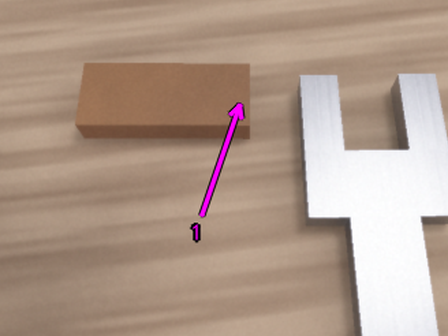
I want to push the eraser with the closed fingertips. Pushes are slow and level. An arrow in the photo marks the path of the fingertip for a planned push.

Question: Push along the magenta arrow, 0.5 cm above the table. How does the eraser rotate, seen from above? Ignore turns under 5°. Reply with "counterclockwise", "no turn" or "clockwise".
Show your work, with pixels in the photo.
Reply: The push goes from (202, 214) to (239, 105).
In the photo, it goes mostly up.
The center of mass is at (167, 100).
The push's line passes right of the center of mass.
Pushing up, right of the center of mass, turns it counterclockwise.
Answer: counterclockwise
